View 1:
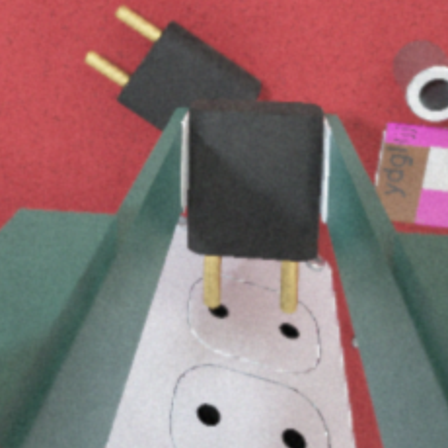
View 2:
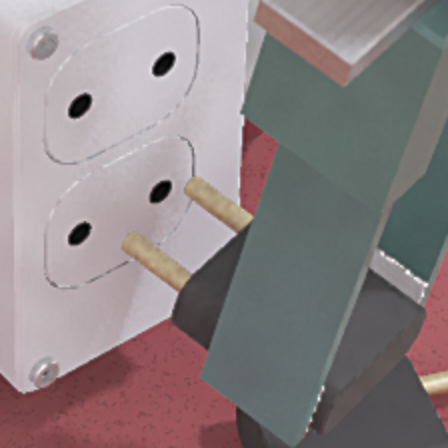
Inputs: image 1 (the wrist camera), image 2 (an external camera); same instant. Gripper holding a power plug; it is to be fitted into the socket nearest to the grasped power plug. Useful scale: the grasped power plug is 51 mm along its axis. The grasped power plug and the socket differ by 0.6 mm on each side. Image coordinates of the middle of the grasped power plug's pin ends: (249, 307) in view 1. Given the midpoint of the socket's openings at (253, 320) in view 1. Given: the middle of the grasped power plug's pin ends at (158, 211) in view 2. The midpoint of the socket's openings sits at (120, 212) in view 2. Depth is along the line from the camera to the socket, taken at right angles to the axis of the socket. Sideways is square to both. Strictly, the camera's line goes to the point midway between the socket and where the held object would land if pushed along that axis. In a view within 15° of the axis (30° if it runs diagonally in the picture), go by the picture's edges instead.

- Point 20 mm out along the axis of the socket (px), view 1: (276, 260)
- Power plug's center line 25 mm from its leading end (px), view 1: (252, 211)
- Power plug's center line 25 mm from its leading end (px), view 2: (263, 289)
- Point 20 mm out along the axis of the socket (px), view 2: (186, 273)
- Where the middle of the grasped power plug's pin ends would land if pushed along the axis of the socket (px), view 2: (134, 189)
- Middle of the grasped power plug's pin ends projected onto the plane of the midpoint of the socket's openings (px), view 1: (241, 329)

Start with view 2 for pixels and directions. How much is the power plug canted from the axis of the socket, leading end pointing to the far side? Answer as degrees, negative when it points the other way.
-18

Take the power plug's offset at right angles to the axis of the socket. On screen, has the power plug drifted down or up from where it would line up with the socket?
Up
